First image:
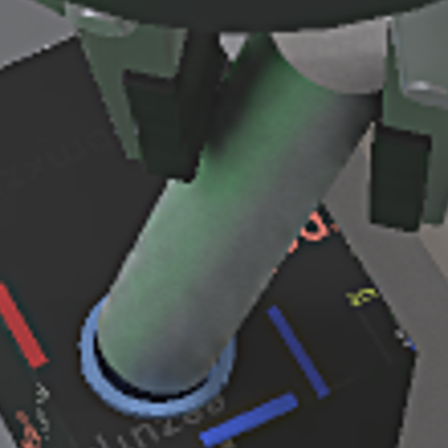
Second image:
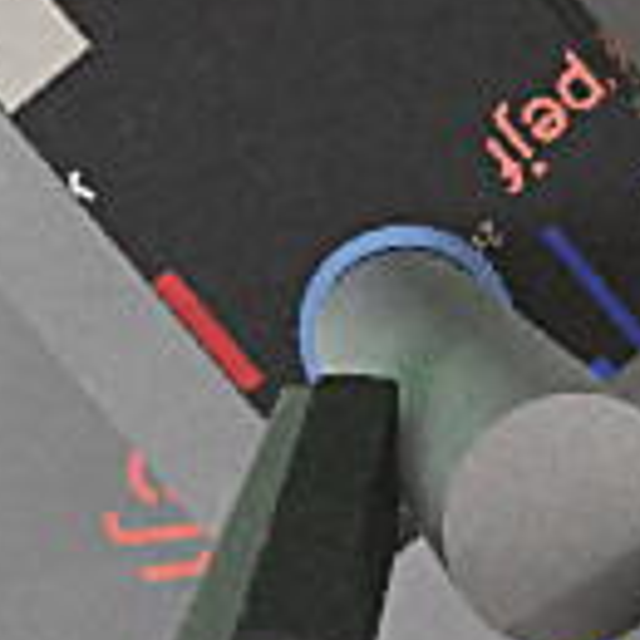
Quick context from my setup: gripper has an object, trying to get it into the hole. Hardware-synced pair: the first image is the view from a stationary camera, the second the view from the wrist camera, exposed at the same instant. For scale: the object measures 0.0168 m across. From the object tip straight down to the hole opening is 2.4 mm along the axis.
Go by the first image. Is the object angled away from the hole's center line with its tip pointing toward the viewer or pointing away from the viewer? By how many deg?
away, 2°
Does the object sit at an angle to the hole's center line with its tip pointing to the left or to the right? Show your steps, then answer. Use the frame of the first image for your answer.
Tip at (157, 336)
50 mm back along its center line: (276, 135)
If it were straight, that would be at (160, 111)
The difference has a component of 116.8 px to the right
At about 8.74 px/mm, that's 116.8 / 8.74 = 13.4 mm
Its back end leans asin(13.4 / 50) = 16° that way, so its tip points to the left
So: left
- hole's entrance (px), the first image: (157, 346)
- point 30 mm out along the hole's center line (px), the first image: (159, 221)
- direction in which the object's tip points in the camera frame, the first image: [-0.26, 0.30, 0.92]
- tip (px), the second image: (403, 337)
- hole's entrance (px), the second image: (406, 333)
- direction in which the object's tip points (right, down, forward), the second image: [-0.24, -0.02, 0.97]
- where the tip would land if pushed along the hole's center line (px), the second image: (406, 332)
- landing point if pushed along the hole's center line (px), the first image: (157, 345)
